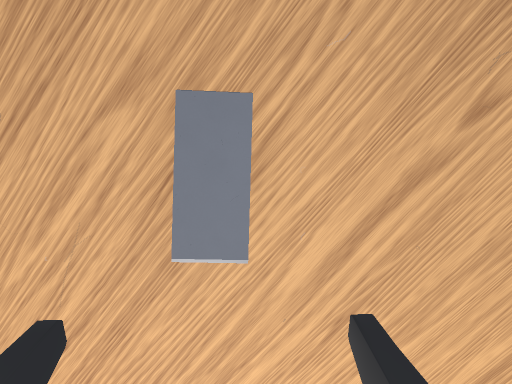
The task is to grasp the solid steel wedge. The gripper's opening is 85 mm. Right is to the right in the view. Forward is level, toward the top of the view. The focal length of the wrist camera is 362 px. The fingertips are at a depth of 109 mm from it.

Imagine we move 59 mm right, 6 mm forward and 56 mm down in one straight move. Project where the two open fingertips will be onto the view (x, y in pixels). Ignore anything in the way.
(256, 228) and (445, 226)

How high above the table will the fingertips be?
59 mm

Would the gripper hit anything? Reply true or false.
false

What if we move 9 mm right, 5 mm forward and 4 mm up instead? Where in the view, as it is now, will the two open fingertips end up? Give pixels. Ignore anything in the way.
(86, 325) and (383, 319)
